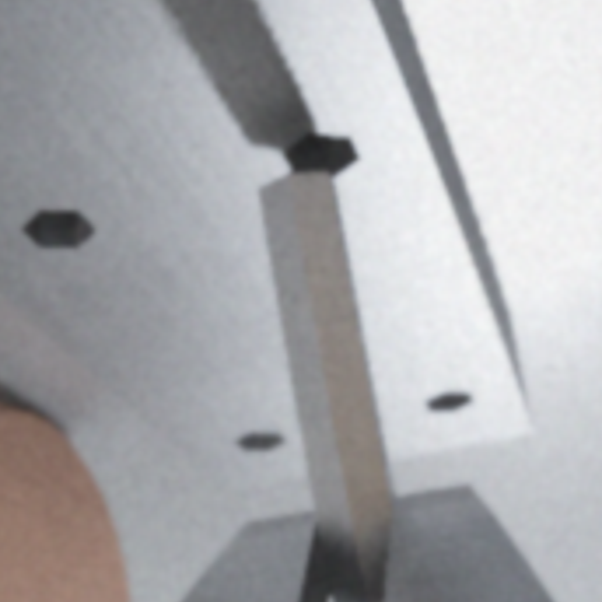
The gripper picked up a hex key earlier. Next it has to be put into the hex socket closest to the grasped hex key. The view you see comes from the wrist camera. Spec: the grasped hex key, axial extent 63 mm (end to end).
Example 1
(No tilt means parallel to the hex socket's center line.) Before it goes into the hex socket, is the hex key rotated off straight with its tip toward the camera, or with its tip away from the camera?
It's rotated with its tip toward the camera.
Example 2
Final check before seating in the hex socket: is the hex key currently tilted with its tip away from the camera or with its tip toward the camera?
It is tilted with its tip 17° toward the camera.
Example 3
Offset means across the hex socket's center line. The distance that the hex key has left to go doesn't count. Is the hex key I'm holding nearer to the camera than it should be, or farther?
It's nearer than it should be.
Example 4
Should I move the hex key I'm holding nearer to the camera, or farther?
I should move it farther.
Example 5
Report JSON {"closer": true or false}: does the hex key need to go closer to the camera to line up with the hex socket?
{"closer": false}
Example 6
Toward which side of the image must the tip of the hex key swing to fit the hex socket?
Right
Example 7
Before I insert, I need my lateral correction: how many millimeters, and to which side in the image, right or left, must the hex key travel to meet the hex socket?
2.7 mm, right
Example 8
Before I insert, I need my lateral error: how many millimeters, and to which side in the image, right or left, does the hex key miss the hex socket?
2.7 mm, left
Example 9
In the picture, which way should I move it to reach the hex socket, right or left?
right
